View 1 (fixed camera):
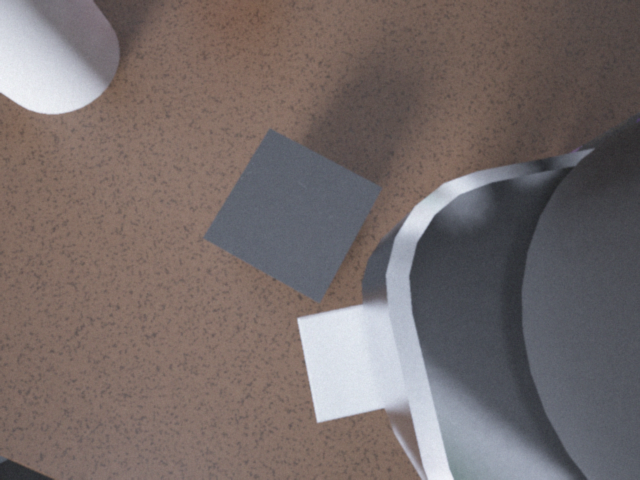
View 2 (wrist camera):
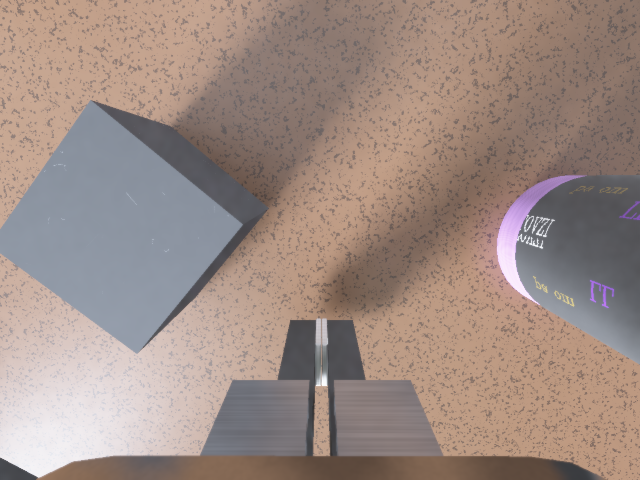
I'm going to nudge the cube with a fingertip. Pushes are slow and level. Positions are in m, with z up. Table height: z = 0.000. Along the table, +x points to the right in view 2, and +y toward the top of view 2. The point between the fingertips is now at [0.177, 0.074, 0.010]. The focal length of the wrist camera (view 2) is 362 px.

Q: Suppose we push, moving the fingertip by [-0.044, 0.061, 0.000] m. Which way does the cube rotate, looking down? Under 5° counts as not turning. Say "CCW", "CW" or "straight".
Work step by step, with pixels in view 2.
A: The push goes from [321, 336] to [210, 192].
In view 2, it goes mostly up.
The center of mass is at [156, 223]. Projected to the push's height, it's at [174, 217].
The push's line passes right of the center of mass.
Pushing up, right of the center of mass, turns it counterclockwise.
Answer: CCW
